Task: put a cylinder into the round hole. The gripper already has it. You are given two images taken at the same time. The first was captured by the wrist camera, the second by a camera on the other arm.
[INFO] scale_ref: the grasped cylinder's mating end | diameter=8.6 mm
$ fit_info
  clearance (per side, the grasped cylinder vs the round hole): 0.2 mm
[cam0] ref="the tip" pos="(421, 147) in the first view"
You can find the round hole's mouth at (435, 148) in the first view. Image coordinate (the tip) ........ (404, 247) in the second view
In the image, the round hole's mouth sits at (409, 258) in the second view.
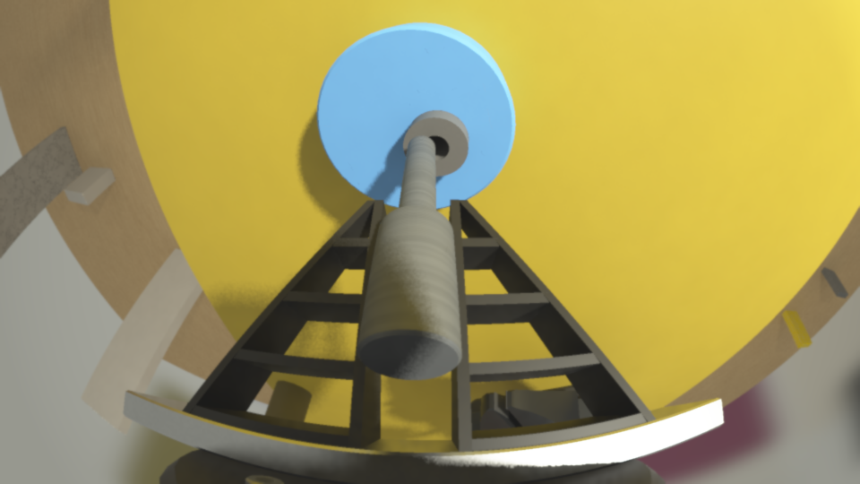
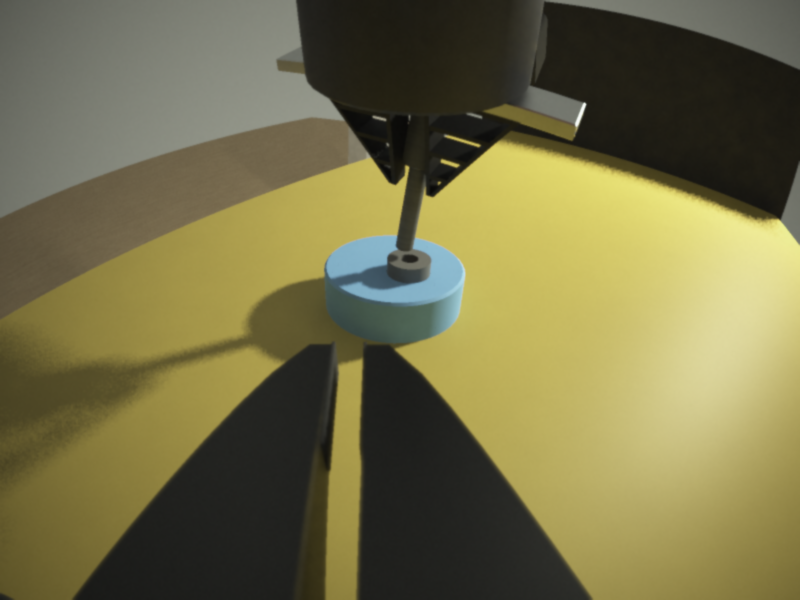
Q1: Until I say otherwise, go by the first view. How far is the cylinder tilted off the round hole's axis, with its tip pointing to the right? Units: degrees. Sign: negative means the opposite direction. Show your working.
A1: Tip at (421, 147)
50 mm back along its center line: (414, 262)
If it were straight, that would be at (383, 262)
The difference has a component of 29.6 px to the right
At about 5.38 px/mm, that's 29.6 / 5.38 = 5.5 mm
Its back end leans asin(5.5 / 50) = 6° that way, so its tip points to the left
Answer: -6
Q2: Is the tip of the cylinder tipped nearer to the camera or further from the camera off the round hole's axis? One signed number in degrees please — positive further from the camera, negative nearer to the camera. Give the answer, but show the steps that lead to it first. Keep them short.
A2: Tip at (421, 147)
50 mm back along its center line: (414, 262)
If it were straight, that would be at (383, 262)
The difference has a component of 6.6 px nearer to the camera
At about 3.67 px/mm, that's 6.6 / 3.67 = 1.8 mm
Its back end leans asin(1.8 / 50) = 2° that way, so its tip points further from the camera
Answer: 2
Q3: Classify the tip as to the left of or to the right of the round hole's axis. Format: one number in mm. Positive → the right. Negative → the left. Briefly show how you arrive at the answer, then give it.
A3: Tip at (421, 147), round hole at (435, 148)
Gap along the axis ≈ 4.0 mm
Pushed straight in, it lands at (423, 142)
Its miss has a component of 13.4 px to the left
Scale that way ≈ 3.11 px/mm
Offset = 13.4 / 3.11 = 4.3 mm
Answer: -4.3
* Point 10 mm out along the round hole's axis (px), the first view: (431, 162)
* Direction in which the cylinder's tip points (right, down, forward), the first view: [0.00, -0.66, 0.75]
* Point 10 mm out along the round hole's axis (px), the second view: (410, 239)
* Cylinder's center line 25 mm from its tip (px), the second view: (412, 200)
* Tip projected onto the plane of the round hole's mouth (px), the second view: (403, 254)
